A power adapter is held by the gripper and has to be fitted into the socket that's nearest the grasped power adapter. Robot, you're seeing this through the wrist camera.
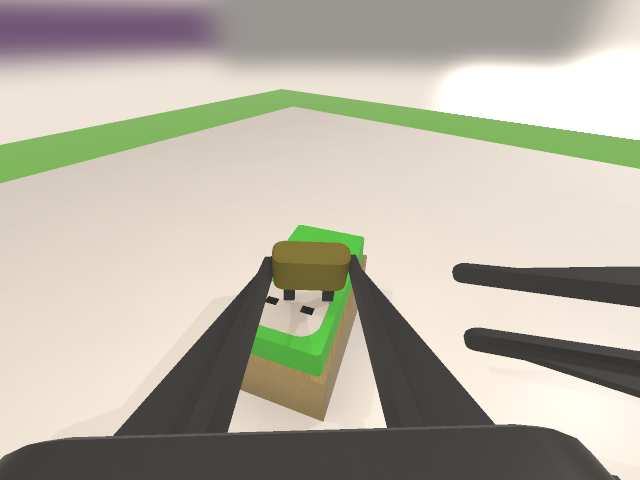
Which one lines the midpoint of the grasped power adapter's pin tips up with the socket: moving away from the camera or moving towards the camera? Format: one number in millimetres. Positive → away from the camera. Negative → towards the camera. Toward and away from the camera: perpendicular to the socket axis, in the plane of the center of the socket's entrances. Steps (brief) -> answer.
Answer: Leading end at (308, 298), socket at (289, 305)
Gap along the axis ≈ 1.3 mm
Pushed straight in, it lands at (308, 300)
Its miss has a component of 3.5 px away from the camera
Scale that way ≈ 1.34 px/mm
Offset = 3.5 / 1.34 = 2.6 mm
Answer: -2.6
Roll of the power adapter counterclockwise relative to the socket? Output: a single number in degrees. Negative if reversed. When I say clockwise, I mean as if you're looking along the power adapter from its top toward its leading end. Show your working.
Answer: Across its leading end, its midline runs from (283, 297) to (332, 299)
Matched to the socket, that would run from (286, 290) to (331, 306)
So it's rolled about 21° counterclockwise
Answer: 21
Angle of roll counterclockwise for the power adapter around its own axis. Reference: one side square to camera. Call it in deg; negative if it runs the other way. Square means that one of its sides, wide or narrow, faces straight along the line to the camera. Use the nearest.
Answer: 3
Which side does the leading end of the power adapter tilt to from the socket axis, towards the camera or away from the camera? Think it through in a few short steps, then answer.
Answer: If it were straight, the power adapter would be seen about 42° from end-on
It's seen about 36° from end-on
Its top leans 42 - 36 = 6° towards the camera, so its leading end points away from the camera
Answer: away
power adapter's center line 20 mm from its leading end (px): (310, 276)
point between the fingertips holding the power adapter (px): (310, 261)
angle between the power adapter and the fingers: 67°
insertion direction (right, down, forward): [0.00, 0.80, 0.60]
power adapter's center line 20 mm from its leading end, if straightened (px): (307, 273)
